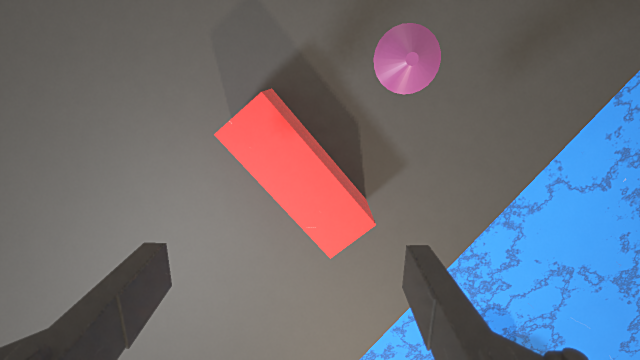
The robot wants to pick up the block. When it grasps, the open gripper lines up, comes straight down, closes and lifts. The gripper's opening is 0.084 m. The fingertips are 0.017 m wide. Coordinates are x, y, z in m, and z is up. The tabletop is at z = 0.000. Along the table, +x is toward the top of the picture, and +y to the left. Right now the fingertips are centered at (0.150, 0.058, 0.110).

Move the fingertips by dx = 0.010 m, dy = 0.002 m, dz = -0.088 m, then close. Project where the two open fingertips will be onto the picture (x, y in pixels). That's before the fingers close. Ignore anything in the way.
(224, 170) and (366, 172)

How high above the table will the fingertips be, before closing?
0.023 m

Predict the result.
It's held firmly, and lifts cleanly.

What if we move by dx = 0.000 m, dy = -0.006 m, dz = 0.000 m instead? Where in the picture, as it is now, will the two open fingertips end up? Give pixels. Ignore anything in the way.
(186, 264) and (420, 266)

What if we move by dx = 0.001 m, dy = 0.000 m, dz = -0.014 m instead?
(183, 242) and (395, 244)

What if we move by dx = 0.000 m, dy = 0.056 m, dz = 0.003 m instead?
(5, 269) and (246, 271)

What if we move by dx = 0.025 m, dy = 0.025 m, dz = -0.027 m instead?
(126, 176) and (331, 179)

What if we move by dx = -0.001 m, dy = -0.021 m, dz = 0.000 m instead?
(228, 267) and (461, 269)

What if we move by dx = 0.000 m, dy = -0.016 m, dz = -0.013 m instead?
(224, 246) and (436, 248)

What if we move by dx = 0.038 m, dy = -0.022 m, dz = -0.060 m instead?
(253, 132) and (423, 134)
